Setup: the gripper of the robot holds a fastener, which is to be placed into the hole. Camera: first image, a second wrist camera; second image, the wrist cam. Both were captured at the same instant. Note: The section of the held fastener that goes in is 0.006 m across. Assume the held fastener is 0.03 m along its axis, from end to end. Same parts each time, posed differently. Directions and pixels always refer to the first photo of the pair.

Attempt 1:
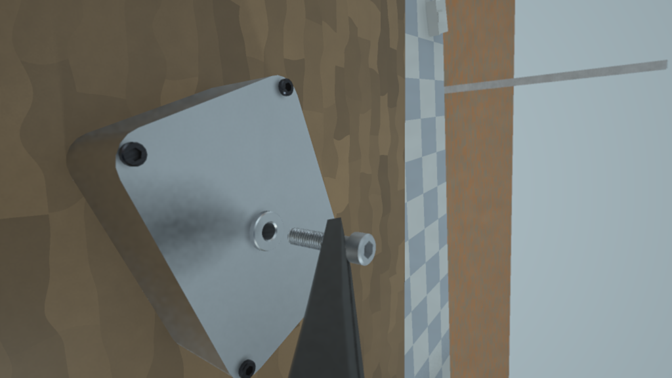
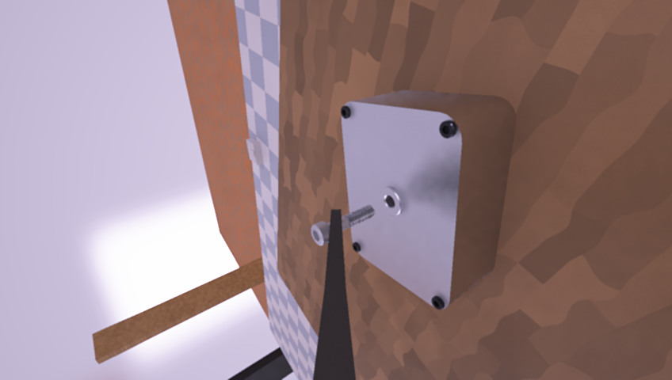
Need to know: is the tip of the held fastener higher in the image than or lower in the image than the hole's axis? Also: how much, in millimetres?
0 mm
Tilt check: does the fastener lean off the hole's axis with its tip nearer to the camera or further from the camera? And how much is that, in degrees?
0 degrees
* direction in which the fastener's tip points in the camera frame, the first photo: [-0.79, -0.06, 0.60]

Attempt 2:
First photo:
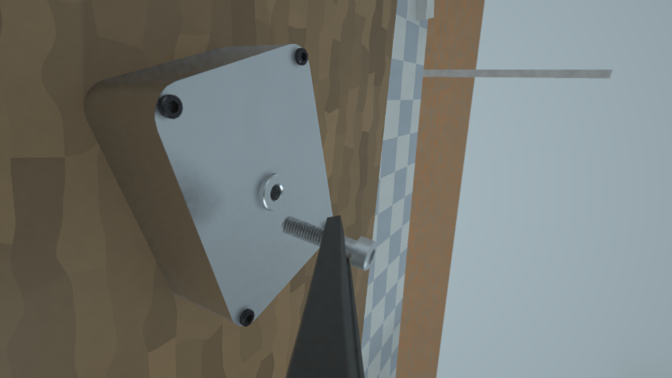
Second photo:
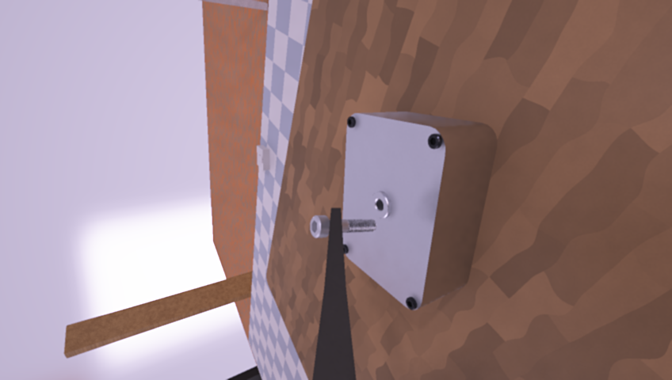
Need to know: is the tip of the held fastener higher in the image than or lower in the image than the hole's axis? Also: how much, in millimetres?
lower, 10 mm
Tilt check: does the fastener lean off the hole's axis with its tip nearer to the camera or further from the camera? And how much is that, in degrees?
nearer, 10 degrees
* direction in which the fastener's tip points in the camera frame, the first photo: [-0.89, -0.29, 0.35]

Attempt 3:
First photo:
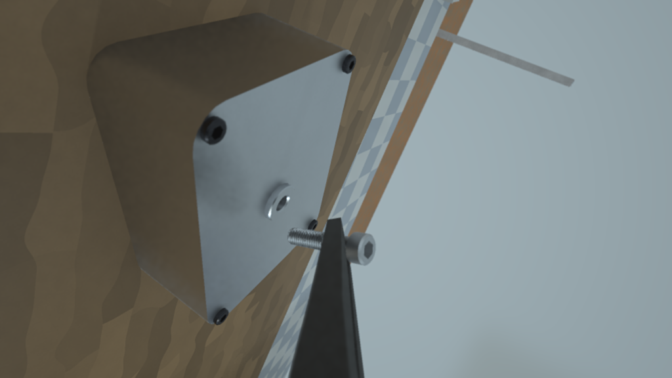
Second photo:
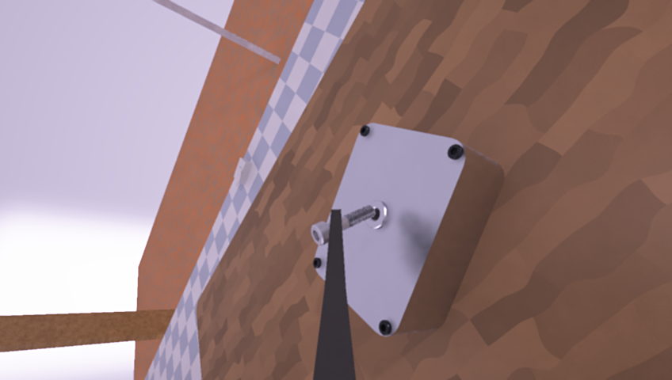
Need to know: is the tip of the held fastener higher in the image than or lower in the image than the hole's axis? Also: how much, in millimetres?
lower, 7 mm
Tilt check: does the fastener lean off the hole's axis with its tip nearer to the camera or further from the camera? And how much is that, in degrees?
further, 26 degrees
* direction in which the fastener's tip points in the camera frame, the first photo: [-0.79, -0.06, 0.60]

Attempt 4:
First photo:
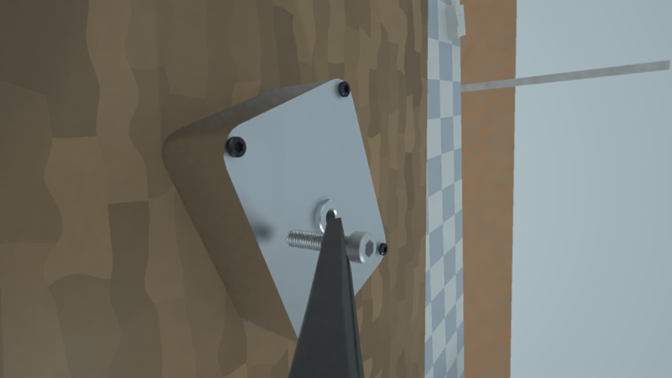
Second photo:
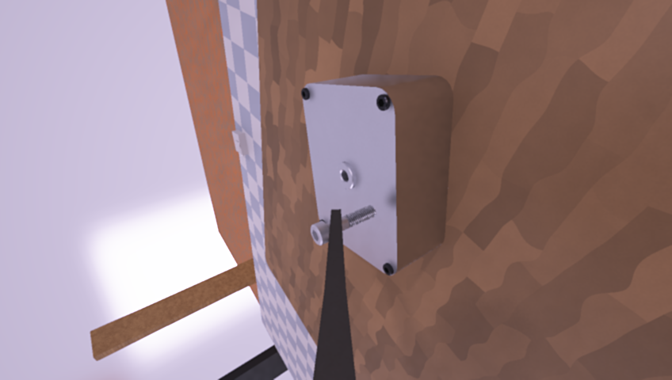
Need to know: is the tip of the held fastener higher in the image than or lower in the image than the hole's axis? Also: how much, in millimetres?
lower, 10 mm
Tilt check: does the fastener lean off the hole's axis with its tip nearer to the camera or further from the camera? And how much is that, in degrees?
nearer, 2 degrees
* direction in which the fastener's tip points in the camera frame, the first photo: [-0.82, -0.02, 0.58]
